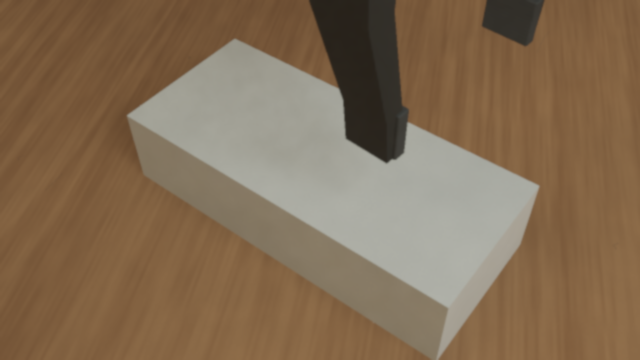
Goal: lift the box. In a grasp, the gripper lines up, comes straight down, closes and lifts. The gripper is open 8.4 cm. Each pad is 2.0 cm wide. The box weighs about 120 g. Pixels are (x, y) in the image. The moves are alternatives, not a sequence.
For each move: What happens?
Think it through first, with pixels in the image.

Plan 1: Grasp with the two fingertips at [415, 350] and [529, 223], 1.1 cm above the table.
Way in: clear.
The fingers overlap it by 2.9 cm from their tips.
Width at the pads: 7.3 cm
Once gripped, the pads press on it head-on.
Weight: about 120 g
Center of mass: [322, 179], 8.1 cm horizontally from the middle of where it's gripped
The pads can hold that.
Answer: It's held firmly, and lifts cleanly.

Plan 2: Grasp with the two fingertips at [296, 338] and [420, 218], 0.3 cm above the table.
Way in: a finger hits the box at [457, 168].
Answer: A finger hits the box on the way in.

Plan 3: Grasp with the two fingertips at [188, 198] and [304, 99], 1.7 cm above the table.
Way in: clear.
The fingers overlap it by 2.2 cm from their tips.
Width at the pads: 7.2 cm
Once gripped, the pads press on it head-on.
Weight: about 120 g
Center of mass: [322, 179], 4.3 cm horizontally from the middle of where it's gripped
The pads can hold that.
Answer: It's held firmly, and lifts cleanly.

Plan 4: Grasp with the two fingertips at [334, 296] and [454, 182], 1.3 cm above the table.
Way in: clear.
The fingers overlap it by 2.6 cm from their tips.
Width at the pads: 7.3 cm
Once gripped, the pads press on it head-on.
Weight: about 120 g
Center of mass: [322, 179], 4.2 cm horizontally from the middle of where it's gripped
The pads can hold that.
Answer: It's held firmly, and lifts cleanly.

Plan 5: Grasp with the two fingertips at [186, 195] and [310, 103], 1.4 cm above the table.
Way in: clear.
The fingers overlap it by 2.6 cm from their tips.
Width at the pads: 7.4 cm
Once gripped, the pads press on it head-on.
Weight: about 120 g
Center of mass: [322, 179], 4.4 cm horizontally from the middle of where it's gripped
The pads can hold that.
Answer: It's held firmly, and lifts cleanly.

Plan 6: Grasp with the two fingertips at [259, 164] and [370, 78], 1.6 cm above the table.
Way in: a finger hits the box at [229, 124].
Answer: A finger hits the box on the way in.

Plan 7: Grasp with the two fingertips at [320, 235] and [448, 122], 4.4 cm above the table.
Way in: clear.
Between the pads: nothing. They close 0.5 cm short of it.
Answer: The fingers miss it, and close on air.

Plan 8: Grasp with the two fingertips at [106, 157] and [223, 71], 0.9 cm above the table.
Way in: clear.
Between the pads: nothing. They close 0.6 cm to the side of it.
Answer: The fingers miss it, and close on air.
